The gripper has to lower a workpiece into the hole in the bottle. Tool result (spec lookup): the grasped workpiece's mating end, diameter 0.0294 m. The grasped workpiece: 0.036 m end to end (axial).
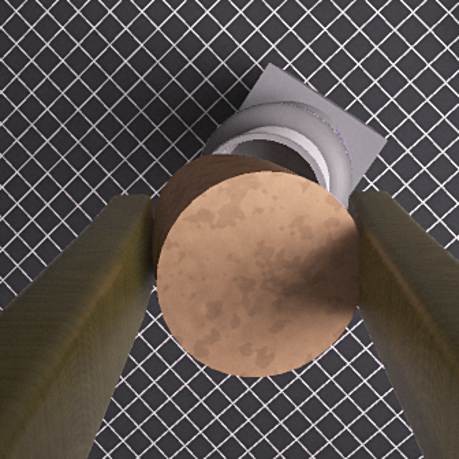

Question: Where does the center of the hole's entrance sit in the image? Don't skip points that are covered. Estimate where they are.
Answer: x=260, y=199

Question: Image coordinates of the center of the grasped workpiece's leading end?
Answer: x=219, y=217

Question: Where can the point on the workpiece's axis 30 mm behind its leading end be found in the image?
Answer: x=254, y=265

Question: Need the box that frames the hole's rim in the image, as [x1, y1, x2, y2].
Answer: [200, 139, 320, 259]

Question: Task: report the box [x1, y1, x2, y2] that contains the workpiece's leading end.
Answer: [155, 153, 282, 279]

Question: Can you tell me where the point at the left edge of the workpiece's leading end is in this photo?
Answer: x=154, y=221

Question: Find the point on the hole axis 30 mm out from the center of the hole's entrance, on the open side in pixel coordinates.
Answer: x=246, y=218

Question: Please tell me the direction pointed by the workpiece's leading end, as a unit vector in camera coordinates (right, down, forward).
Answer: [-0.18, -0.18, 0.97]

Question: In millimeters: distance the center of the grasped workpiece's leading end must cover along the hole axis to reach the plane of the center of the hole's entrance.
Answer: Hard to tell when looking along the axis: roughly 30 to 50 mm. A look from the side would help.

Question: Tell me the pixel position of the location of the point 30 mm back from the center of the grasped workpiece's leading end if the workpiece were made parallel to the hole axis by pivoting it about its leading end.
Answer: x=191, y=247

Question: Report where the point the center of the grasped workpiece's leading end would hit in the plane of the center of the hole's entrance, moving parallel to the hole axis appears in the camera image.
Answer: x=246, y=189

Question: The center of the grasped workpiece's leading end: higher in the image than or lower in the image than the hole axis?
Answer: higher

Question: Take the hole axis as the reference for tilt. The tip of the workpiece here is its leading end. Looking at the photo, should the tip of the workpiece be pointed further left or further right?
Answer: It should be pointed further right.

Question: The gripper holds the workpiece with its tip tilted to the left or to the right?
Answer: The tip is tilted to the left.

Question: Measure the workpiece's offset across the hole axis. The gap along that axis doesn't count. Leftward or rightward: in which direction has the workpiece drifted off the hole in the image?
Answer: Leftward

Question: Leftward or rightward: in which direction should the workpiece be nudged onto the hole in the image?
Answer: Rightward

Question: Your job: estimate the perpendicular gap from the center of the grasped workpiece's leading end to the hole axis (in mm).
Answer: 4.2 mm
